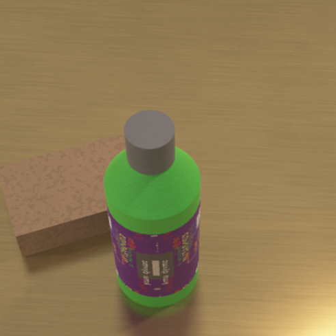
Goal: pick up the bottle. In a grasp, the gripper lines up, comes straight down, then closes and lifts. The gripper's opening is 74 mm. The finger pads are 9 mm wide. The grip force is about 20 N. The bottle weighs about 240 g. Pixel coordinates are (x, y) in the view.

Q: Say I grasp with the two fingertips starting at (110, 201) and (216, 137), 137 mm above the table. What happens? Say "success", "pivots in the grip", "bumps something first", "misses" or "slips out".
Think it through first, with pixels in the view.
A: Way in: clear.
The fingers overlap it by 20 mm from their tips.
They meet a corner or a slope.
That's too steep for friction to hold.
Answer: slips out
